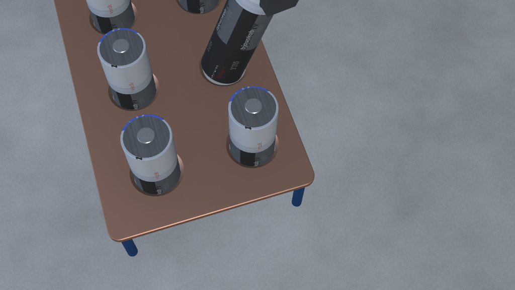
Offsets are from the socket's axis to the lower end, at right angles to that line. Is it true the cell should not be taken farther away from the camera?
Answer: No

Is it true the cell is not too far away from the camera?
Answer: Yes

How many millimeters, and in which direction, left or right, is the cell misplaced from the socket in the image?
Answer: 1.2 mm, left

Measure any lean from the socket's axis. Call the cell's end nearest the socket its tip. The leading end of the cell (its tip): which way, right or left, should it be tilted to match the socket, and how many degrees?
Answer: Right, 19°

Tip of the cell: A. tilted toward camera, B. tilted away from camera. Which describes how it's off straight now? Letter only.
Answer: A

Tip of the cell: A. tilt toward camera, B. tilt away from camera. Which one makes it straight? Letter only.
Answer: B
